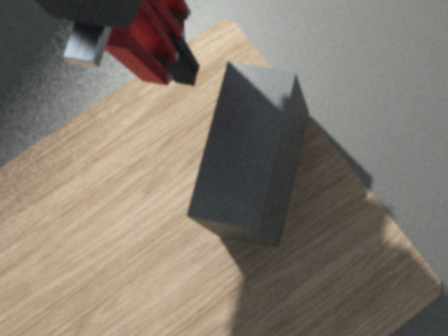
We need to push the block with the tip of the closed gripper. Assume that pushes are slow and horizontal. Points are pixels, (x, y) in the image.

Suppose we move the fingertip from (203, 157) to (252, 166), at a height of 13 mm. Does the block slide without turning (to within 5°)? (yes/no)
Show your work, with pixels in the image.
In the image, it goes mostly right.
The center of mass is at (254, 159). Projected to the push's height, it's at (261, 168).
The push's line passes through the center of mass.
Pushing right, through the center of mass, slides it with almost no turn.
Answer: yes
